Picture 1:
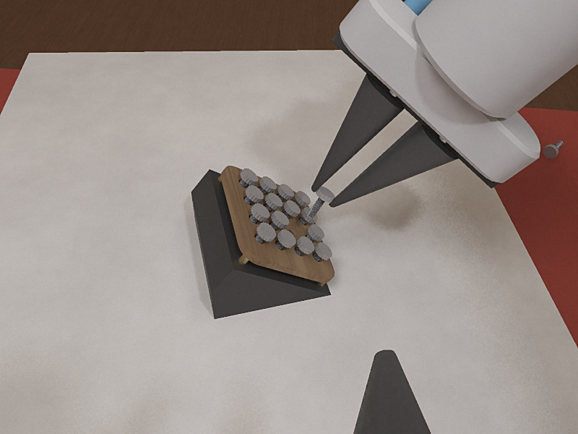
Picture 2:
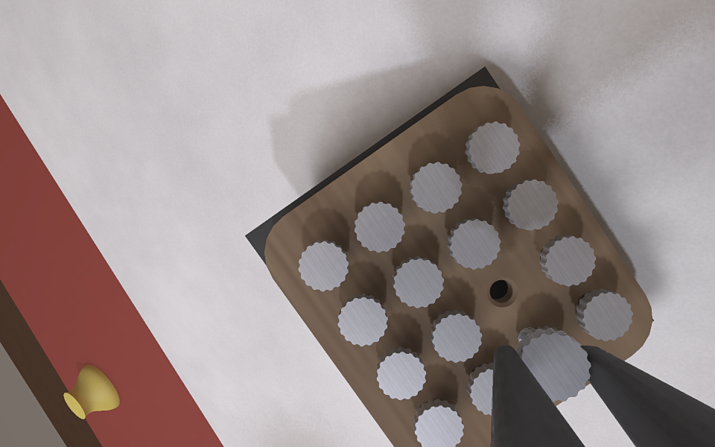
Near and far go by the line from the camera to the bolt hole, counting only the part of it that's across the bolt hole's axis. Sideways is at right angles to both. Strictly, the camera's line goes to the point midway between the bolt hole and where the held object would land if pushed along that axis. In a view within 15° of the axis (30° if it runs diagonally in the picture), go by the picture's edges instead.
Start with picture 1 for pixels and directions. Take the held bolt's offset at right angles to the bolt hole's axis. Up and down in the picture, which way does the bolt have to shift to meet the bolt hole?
Up

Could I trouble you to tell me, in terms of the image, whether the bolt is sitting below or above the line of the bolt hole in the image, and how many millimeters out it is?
Below, 0.6 mm

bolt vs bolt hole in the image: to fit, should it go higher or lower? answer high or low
high

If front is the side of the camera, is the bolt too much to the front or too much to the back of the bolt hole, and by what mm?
Too much to the front, 5.4 mm.

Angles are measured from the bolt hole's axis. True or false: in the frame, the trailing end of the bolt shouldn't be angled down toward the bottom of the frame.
False

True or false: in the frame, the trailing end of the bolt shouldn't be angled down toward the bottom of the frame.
False
